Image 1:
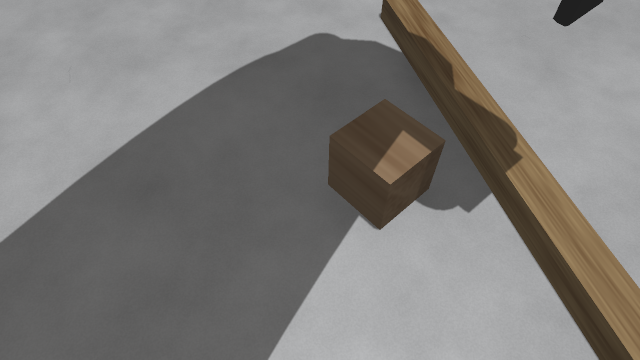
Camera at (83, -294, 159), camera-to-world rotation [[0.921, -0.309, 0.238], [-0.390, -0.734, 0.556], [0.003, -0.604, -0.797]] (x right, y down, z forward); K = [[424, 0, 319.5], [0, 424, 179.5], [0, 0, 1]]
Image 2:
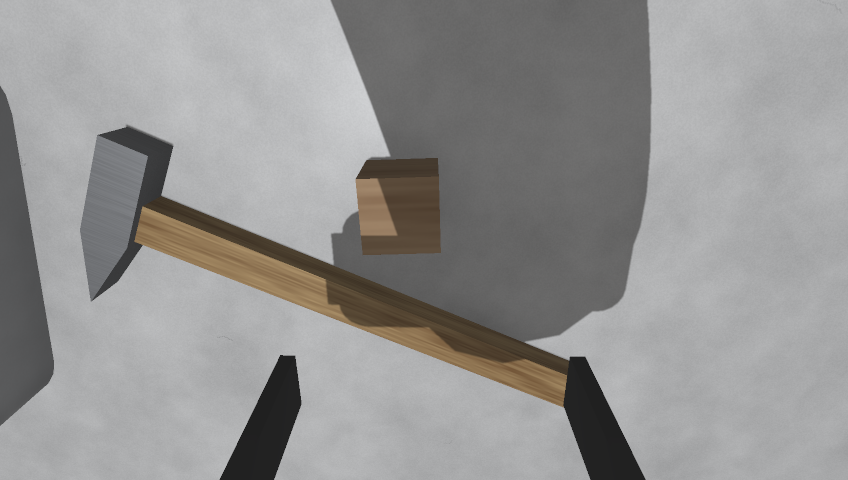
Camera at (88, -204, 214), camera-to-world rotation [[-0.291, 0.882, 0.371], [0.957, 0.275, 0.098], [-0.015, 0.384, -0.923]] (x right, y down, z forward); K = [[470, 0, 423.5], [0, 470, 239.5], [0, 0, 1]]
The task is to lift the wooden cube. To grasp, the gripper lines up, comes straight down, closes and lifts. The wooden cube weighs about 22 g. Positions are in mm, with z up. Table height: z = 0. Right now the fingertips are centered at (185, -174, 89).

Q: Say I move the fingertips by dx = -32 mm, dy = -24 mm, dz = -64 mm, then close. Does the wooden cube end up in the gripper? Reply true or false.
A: true

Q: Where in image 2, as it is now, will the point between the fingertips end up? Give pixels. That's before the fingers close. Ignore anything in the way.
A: (400, 205)

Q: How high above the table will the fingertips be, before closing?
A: 25 mm

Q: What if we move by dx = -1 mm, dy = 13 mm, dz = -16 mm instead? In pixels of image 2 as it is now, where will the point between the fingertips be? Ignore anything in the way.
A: (466, 355)

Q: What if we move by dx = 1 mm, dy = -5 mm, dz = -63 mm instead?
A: (420, 284)

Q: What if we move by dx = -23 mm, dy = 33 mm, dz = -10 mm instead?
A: (546, 330)

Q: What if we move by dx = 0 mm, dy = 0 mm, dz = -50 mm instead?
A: (431, 301)
